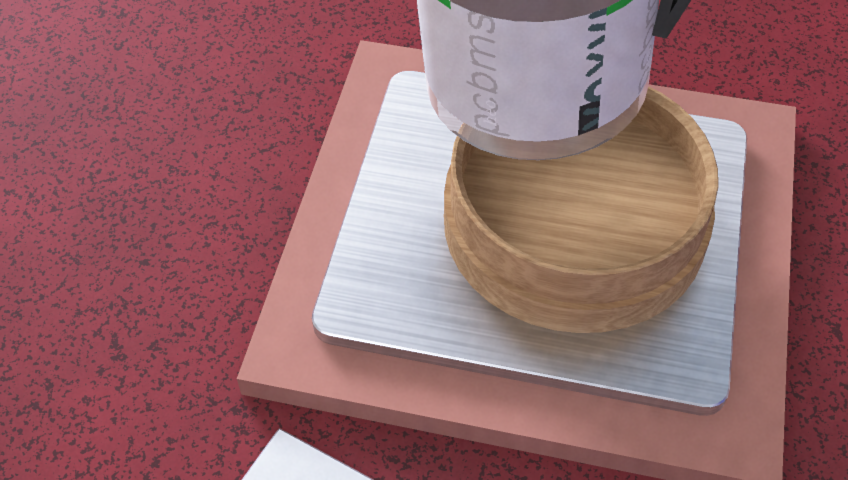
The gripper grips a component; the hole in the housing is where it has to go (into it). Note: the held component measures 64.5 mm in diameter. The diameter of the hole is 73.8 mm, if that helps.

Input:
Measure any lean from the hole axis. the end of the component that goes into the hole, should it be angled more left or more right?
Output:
left
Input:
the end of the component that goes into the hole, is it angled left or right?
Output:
right
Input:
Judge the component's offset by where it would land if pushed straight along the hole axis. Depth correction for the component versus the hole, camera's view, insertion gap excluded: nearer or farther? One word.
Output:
nearer
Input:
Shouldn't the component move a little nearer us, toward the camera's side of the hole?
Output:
Yes
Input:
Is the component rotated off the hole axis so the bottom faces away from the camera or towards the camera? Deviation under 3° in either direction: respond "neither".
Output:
neither
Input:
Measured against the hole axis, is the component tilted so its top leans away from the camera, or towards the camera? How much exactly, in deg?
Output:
1° towards
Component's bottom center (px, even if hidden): [536, 79]
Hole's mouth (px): [584, 164]
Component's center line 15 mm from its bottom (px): [536, 42]
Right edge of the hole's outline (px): [707, 179]
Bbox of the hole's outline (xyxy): [462, 76, 707, 264]
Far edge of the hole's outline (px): [594, 77]
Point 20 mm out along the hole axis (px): [591, 119]
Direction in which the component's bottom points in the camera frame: [0.08, 0.57, 0.81]
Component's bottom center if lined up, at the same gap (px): [592, 114]
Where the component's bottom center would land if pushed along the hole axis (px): [531, 129]
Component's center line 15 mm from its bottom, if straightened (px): [540, 41]
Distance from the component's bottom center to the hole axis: 20.6 mm
